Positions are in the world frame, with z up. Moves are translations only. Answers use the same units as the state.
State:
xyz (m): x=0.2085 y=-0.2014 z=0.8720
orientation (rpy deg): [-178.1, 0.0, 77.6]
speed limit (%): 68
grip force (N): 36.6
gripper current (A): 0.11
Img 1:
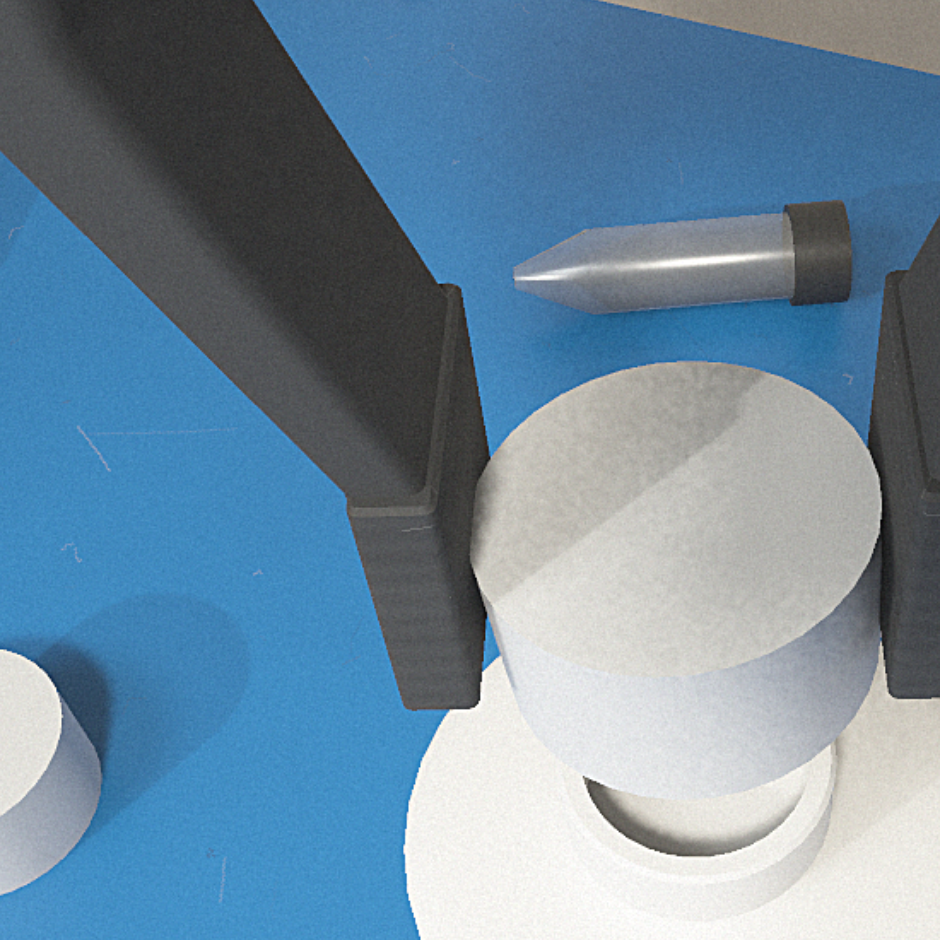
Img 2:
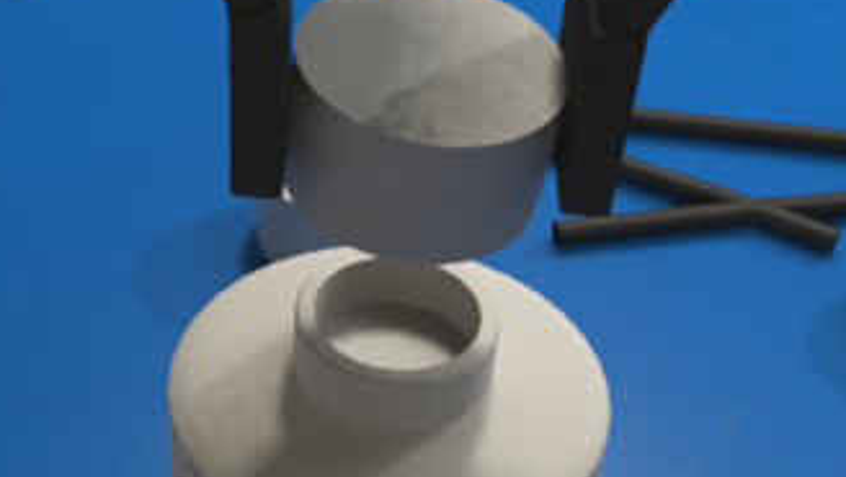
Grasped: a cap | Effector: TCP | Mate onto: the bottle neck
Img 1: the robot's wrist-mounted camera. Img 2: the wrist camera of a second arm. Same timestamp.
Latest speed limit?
68%

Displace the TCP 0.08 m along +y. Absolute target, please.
x=0.2085 y=-0.1214 z=0.8720
